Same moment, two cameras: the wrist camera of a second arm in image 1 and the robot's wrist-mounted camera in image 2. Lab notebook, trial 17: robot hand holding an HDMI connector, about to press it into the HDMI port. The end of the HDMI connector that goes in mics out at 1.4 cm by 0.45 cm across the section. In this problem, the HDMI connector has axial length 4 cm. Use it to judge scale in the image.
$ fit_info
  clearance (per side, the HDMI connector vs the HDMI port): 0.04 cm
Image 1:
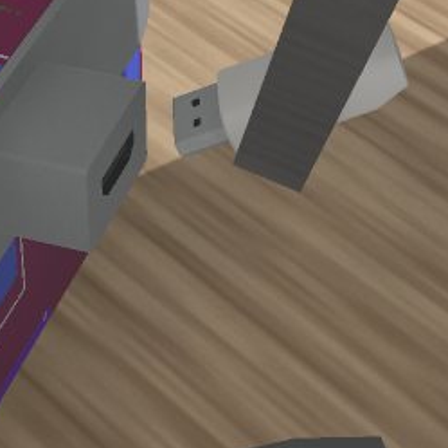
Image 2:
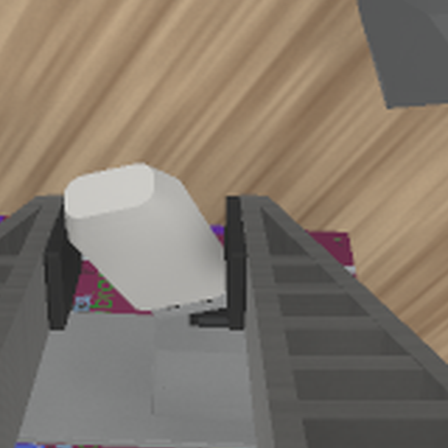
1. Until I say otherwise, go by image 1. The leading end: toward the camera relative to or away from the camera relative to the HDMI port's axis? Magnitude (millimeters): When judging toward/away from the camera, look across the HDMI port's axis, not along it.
2.1 mm away
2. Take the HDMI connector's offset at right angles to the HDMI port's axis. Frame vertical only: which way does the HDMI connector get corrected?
Toward the bottom
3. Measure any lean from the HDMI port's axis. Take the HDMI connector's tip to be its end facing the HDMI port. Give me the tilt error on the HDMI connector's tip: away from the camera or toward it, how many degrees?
Toward the camera, 3°
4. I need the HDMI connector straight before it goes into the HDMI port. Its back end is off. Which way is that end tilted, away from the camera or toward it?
Away from the camera.
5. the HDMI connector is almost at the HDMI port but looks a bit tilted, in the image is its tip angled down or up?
its tip is angled down.
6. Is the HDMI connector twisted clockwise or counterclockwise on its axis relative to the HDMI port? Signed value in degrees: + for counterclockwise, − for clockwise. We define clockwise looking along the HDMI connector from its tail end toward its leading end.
0
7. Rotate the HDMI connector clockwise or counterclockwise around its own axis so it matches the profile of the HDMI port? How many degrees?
0°
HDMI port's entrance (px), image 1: (118, 165)
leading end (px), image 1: (177, 131)
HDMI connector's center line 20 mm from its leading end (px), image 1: (288, 92)
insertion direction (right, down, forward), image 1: [-0.95, -0.17, 0.25]
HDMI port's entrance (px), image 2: (228, 318)
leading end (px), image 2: (196, 301)
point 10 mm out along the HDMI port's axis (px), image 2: (233, 278)
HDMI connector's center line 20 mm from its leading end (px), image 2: (157, 252)
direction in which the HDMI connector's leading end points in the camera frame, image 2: [0.31, 0.43, 0.85]
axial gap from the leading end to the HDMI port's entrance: 8.4 mm
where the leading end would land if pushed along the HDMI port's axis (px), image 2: (193, 334)
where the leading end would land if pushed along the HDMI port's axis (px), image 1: (131, 121)
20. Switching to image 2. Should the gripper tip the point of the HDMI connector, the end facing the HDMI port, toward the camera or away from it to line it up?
Toward the camera
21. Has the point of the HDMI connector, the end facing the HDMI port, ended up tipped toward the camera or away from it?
Away from it
